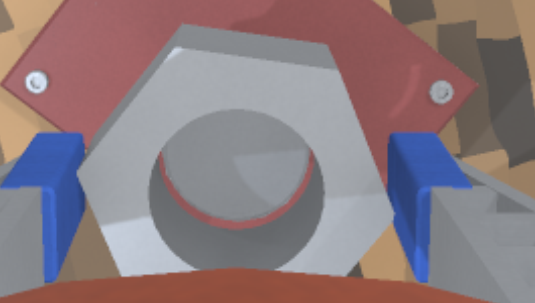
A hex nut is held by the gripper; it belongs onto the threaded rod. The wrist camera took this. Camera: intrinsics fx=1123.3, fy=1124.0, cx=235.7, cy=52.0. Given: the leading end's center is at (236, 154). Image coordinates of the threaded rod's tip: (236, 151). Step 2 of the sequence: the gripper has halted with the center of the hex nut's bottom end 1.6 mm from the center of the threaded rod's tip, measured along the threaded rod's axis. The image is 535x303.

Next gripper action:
It's lined up and straight, so slide it straight on.
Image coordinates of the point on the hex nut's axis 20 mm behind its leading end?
(236, 194)
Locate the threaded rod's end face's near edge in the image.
(236, 83)
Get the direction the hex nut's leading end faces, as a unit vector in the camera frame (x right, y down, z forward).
[0.00, -0.18, 0.98]
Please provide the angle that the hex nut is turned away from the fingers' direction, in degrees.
0.0 degrees
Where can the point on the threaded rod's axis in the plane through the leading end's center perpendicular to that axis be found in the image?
(236, 154)
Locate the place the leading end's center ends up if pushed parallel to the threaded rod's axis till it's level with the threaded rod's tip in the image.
(236, 151)
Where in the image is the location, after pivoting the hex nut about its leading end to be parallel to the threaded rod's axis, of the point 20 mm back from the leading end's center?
(236, 194)
